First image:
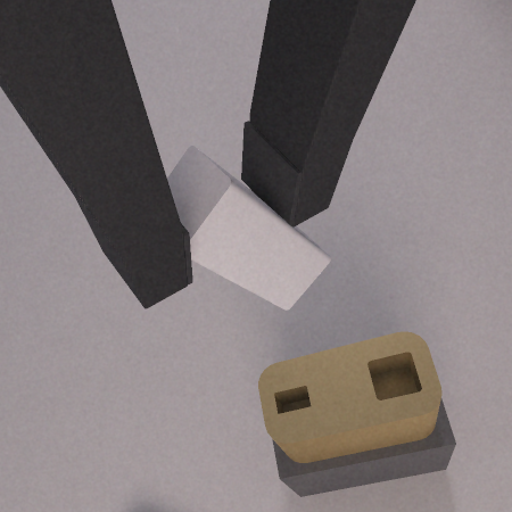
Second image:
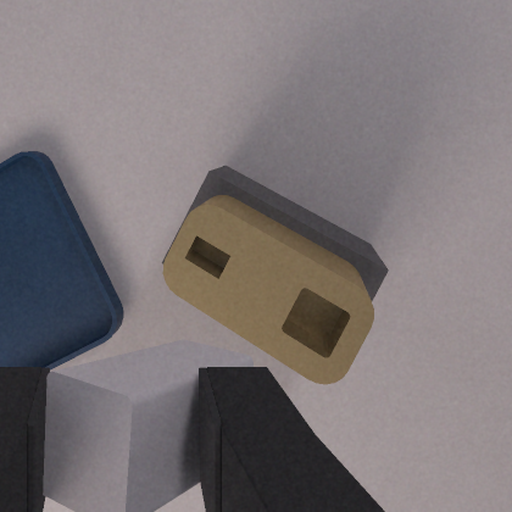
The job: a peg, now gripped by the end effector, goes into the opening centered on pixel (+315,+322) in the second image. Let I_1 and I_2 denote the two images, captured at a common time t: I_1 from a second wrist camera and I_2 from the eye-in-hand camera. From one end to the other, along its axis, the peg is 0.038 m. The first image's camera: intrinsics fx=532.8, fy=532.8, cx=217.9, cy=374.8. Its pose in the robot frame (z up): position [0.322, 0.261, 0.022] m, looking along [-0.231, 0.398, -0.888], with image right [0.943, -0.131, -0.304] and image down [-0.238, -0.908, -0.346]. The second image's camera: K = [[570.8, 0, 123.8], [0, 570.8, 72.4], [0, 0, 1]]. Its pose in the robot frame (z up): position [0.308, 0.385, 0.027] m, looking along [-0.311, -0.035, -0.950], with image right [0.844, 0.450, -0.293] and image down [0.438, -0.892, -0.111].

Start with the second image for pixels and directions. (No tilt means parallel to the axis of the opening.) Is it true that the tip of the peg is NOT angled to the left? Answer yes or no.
yes

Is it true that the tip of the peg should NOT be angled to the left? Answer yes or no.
no

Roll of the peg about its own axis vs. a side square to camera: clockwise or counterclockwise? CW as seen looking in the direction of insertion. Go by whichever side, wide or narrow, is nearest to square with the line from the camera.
Clockwise

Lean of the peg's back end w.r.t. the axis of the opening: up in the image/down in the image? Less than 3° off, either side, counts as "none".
Up

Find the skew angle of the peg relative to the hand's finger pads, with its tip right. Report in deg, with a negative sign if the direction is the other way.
+37.2

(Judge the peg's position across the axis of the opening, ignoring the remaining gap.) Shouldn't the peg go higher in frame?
No

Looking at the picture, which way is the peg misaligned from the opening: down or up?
Up

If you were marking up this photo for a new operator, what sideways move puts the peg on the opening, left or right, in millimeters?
Right, 20.3 mm

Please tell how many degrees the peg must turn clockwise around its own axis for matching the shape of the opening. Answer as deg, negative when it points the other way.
+27.1

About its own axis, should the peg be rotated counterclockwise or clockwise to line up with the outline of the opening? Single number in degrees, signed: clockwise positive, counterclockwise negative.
+27.1
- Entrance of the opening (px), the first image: (394,376)
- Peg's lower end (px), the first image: (290,267)
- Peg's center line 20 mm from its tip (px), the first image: (241,234)
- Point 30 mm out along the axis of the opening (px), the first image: (393,345)
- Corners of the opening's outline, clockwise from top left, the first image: (366,361), (410,351), (423,391), (377,401)
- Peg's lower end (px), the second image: (212,392)
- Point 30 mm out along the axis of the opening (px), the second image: (318,355)
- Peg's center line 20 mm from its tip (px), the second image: (153,417)
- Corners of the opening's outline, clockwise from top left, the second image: (303,286), (352,314), (328,360), (280,330)
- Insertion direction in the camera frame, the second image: [0.29, 0.11, 0.95]
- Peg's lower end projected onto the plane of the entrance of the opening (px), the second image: (251,280)
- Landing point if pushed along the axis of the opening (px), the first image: (332,388)
